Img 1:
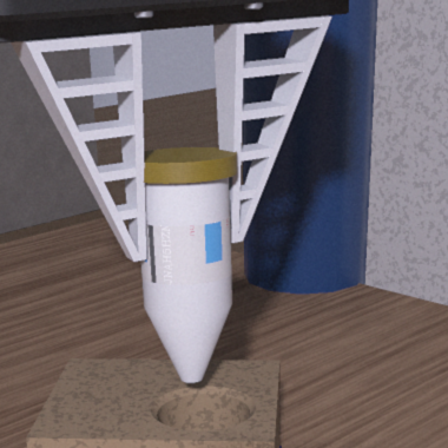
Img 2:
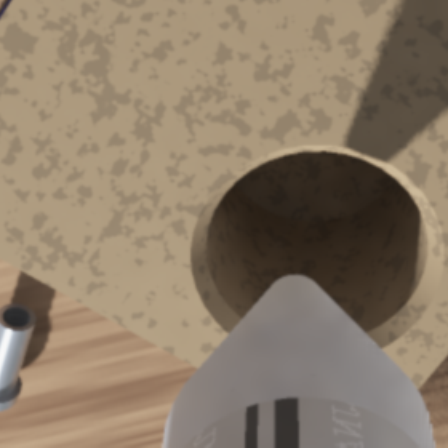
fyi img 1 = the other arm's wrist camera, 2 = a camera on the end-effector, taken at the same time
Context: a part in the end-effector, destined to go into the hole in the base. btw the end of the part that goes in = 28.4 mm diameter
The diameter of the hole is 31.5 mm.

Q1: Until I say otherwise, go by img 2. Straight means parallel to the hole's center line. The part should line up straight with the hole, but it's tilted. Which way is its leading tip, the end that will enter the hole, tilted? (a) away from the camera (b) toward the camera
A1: a
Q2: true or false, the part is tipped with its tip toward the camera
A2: false
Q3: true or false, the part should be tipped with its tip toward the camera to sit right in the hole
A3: true
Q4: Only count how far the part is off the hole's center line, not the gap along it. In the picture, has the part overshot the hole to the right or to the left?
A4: It has overshot to the left.
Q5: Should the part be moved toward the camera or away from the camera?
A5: away from the camera
